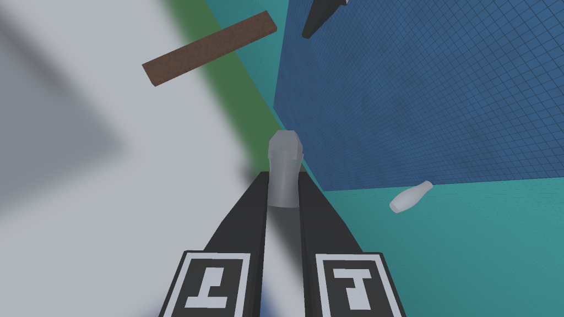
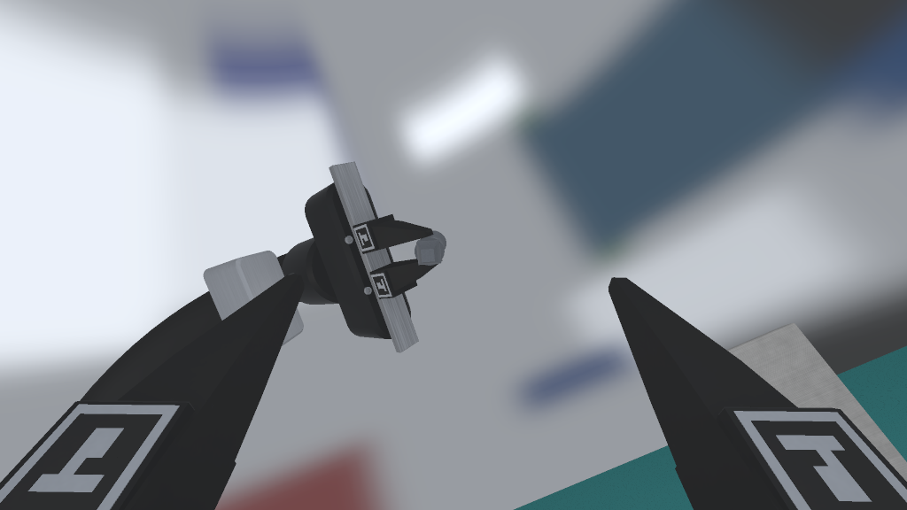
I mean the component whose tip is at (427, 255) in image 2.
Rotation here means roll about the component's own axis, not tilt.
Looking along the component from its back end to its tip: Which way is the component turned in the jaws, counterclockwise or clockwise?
Counterclockwise

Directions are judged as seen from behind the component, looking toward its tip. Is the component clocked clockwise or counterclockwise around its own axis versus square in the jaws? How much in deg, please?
Counterclockwise, 14.0°

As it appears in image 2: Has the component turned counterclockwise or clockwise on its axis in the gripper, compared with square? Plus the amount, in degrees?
Clockwise, 14.0°

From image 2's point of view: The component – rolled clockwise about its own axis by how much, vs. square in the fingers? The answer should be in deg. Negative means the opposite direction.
14.0
